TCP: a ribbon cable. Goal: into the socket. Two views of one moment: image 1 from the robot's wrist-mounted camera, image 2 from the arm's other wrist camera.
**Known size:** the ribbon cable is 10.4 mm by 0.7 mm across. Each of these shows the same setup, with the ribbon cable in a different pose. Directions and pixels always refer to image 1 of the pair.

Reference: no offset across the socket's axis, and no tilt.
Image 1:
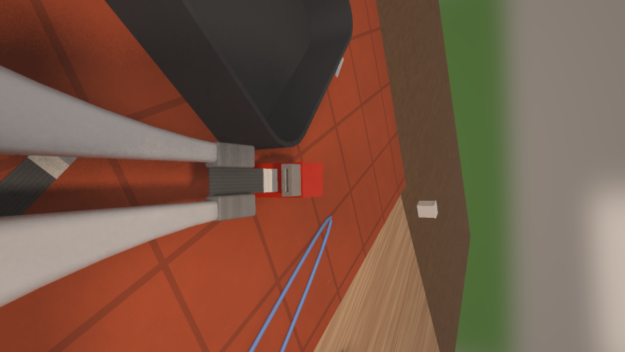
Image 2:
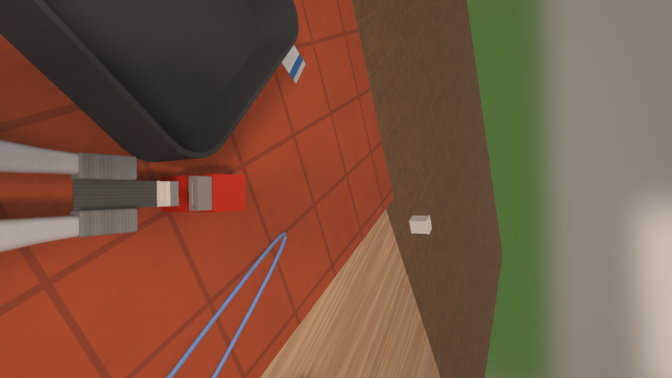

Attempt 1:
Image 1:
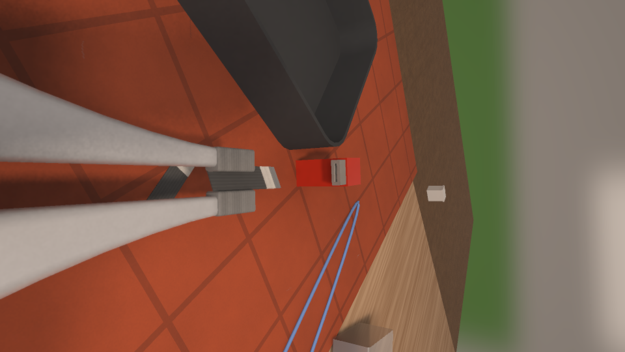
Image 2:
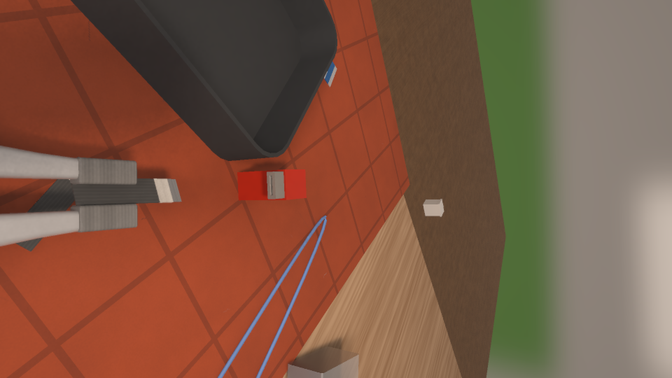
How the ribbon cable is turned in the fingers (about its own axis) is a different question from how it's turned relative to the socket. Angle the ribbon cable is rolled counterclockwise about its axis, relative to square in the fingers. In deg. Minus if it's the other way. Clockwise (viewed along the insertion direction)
22
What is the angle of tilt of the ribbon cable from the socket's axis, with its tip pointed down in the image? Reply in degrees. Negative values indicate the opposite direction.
2
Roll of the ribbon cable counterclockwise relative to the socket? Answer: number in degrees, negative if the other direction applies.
22
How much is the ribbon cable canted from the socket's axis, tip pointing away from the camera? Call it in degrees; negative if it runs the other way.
0

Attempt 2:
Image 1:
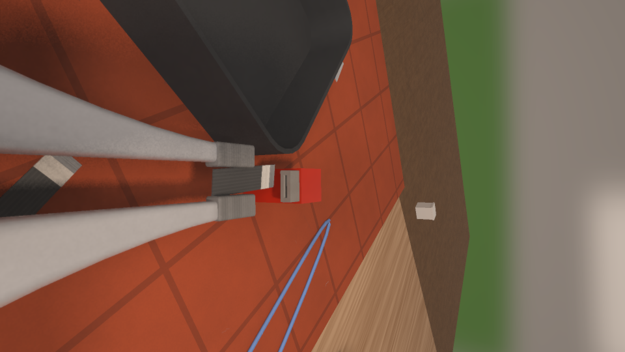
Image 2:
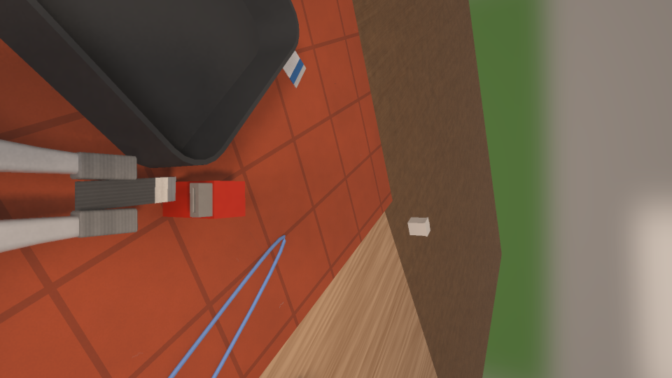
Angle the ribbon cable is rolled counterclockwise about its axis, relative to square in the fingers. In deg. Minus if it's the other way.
-8
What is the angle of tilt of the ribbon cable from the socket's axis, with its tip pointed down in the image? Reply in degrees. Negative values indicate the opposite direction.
-4
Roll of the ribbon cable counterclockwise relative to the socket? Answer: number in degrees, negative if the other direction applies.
-8
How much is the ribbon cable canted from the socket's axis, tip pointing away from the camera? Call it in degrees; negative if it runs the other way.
5

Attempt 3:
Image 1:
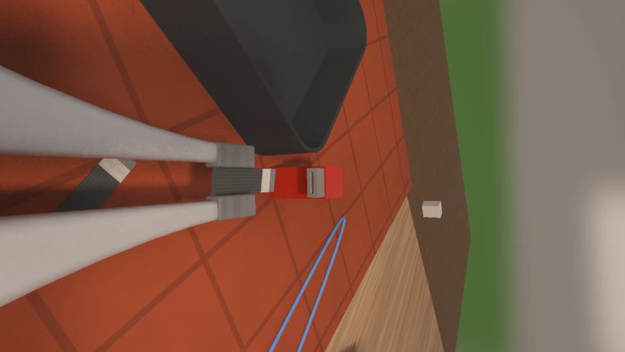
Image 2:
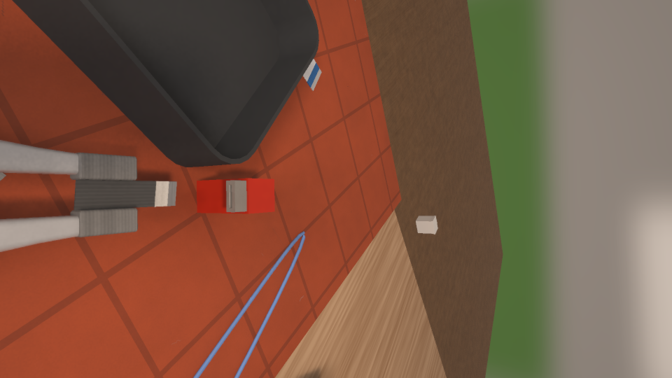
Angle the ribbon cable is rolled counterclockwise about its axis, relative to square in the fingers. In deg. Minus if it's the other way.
-7
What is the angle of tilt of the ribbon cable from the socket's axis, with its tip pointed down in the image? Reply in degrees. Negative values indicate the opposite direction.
0
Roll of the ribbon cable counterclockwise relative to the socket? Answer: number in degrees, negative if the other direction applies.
-7
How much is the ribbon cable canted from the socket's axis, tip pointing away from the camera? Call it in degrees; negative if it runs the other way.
4
